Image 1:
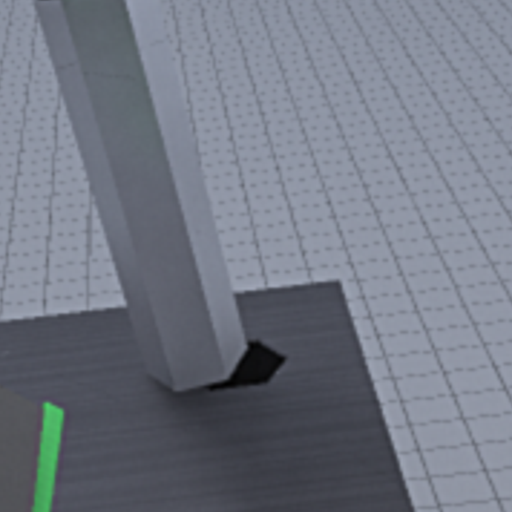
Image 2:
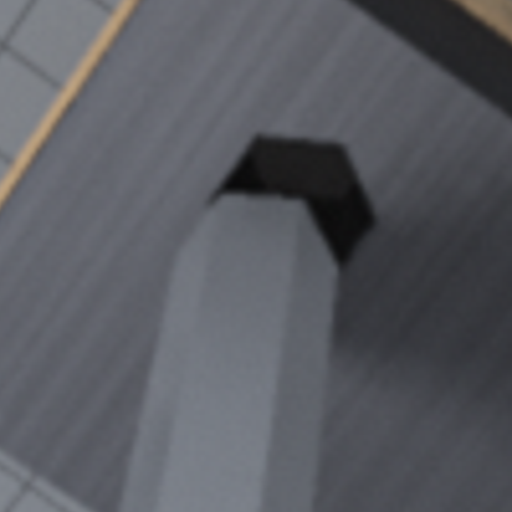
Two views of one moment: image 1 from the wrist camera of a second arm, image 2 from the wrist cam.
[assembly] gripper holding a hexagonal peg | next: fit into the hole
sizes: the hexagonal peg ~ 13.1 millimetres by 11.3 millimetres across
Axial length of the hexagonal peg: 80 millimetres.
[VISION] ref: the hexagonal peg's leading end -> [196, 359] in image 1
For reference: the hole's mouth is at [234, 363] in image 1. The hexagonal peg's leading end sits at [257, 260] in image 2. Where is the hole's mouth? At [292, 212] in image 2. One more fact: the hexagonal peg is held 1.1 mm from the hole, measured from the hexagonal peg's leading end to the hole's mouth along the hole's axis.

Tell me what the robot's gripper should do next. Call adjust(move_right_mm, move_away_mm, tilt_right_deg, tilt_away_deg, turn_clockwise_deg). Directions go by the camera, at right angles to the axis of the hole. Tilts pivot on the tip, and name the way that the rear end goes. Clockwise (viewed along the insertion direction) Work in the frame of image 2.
adjust(1.8, -4.3, -2, -9, 1)
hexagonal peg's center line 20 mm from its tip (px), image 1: [159, 226]
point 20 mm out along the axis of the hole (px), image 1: [219, 219]
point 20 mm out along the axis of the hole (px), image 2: [274, 289]
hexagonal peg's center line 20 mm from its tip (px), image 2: [237, 382]
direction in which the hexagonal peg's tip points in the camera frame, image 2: [0.10, -0.57, 0.82]
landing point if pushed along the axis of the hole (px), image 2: [258, 256]
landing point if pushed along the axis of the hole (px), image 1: [197, 367]
